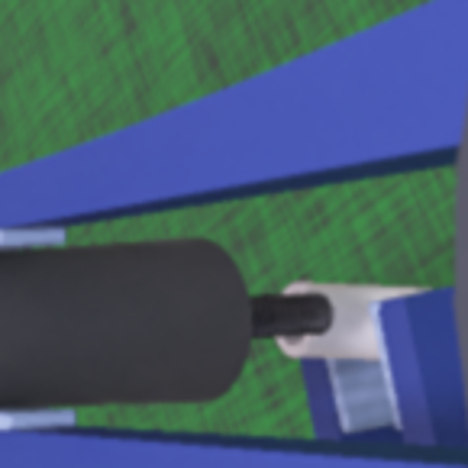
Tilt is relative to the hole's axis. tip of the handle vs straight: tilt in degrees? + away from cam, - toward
+7°
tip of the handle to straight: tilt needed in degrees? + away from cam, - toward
-7°
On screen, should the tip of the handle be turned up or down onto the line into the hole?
down
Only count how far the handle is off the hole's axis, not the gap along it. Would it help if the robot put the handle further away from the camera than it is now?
Yes
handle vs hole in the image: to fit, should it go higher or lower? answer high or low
low
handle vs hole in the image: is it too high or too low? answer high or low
high
